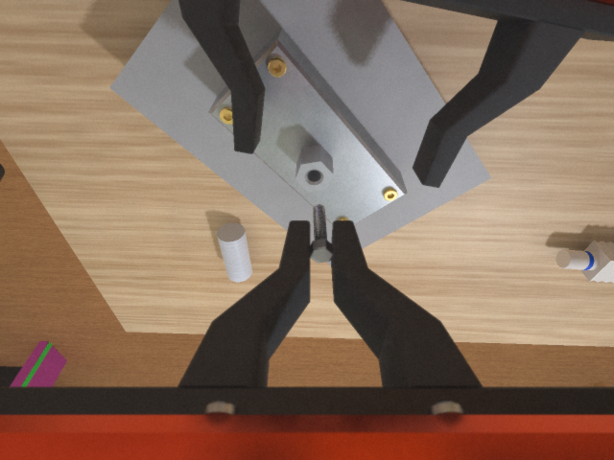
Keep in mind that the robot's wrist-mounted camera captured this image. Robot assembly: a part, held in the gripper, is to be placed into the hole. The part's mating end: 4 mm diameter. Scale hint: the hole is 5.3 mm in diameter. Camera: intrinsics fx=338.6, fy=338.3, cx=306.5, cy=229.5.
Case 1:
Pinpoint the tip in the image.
(319, 208)

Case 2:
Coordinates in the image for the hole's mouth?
(314, 177)

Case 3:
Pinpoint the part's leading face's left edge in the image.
(312, 208)

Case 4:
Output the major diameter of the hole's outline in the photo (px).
14 px

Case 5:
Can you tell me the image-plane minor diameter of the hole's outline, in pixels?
12 px

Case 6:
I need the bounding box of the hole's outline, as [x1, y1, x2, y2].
[307, 171, 321, 183]

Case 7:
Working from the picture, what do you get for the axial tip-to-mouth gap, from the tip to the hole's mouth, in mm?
22.1 mm

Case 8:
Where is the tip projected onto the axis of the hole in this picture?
(313, 215)

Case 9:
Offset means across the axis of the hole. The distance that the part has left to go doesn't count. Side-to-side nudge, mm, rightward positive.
-1.8 mm

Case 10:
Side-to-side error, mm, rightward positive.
1.8 mm

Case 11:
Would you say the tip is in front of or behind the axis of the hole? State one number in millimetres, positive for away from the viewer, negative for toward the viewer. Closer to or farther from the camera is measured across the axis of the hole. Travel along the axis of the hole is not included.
-2.8

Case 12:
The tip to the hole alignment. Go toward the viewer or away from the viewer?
away

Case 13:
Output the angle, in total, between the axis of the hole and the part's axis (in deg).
2°
